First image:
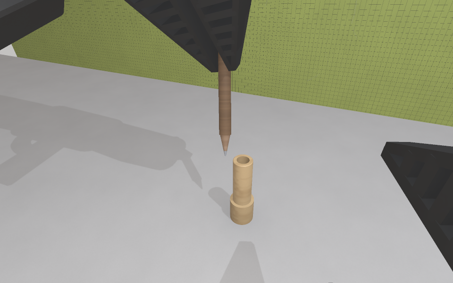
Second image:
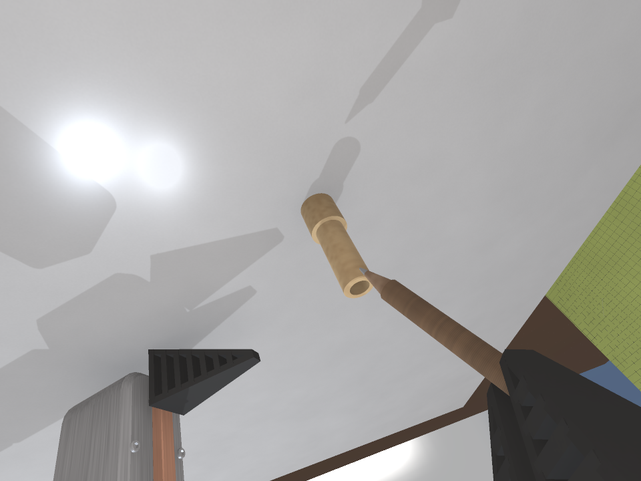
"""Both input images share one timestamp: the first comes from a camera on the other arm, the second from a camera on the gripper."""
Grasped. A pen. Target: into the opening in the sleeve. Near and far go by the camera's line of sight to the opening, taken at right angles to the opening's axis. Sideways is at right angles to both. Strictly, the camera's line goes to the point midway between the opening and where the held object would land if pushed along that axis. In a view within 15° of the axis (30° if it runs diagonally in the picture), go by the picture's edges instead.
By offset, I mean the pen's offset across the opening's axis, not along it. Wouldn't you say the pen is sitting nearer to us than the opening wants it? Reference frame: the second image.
Yes
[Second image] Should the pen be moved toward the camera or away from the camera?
away from the camera
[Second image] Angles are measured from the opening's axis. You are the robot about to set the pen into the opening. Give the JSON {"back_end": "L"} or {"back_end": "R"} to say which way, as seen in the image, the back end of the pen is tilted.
{"back_end": "R"}
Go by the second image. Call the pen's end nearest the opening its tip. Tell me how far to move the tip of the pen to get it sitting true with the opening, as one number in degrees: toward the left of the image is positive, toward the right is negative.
-21°
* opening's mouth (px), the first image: (243, 159)
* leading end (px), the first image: (225, 155)
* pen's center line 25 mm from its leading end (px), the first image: (225, 116)
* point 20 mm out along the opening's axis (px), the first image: (243, 132)
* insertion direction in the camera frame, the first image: [0.01, 0.85, 0.53]
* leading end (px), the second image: (359, 268)
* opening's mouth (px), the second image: (359, 287)
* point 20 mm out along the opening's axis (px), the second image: (383, 332)
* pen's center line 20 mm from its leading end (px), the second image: (403, 299)
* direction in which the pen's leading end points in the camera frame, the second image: [-0.60, -0.44, 0.67]
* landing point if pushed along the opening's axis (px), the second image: (359, 267)
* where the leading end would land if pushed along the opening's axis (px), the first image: (225, 156)
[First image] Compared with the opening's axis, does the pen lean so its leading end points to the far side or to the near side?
near side
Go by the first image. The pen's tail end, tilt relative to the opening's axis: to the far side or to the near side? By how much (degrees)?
21° to the far side
